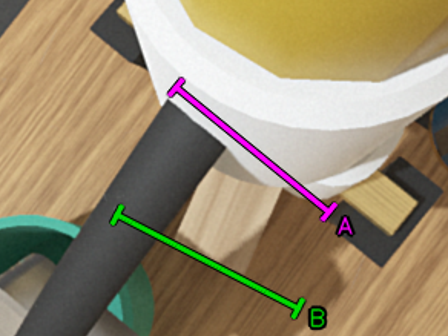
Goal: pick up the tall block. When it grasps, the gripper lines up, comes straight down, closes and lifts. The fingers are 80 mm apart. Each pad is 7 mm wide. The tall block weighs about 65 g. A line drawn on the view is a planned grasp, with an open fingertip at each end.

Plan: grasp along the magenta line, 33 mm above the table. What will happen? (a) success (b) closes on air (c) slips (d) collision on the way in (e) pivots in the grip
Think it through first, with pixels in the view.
Open fingertips: [176, 87] and [328, 212]
Way in: clear.
The fingers overlap it by 31 mm from their tips.
Width at the pads: 32 mm
Once gripped, the pads press on it about 5° from head-on.
Weight: about 65 g
Center of mass: [239, 190], 17 mm horizontally from the middle of where it's gripped
The pads can hold that.
Answer: a
